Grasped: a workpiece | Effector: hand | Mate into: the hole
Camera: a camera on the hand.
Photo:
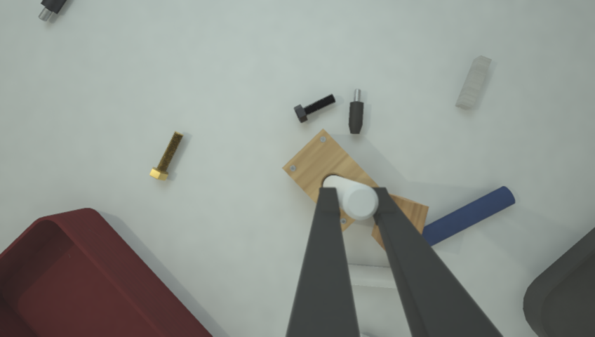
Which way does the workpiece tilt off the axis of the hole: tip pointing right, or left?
Left
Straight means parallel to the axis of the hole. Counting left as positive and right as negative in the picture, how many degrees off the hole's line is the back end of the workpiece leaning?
-3°
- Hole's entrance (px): (333, 185)
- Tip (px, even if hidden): (333, 185)
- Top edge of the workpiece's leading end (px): (333, 177)
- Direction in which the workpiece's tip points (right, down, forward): [-0.02, 0.01, 1.00]
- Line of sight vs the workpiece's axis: 10°
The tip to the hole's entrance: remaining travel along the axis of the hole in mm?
Can't tell exactly from nearly end-on: roughly 0 to 19 mm. A side view would settle it.
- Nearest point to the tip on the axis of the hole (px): (334, 185)
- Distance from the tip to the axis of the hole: 0.4 mm
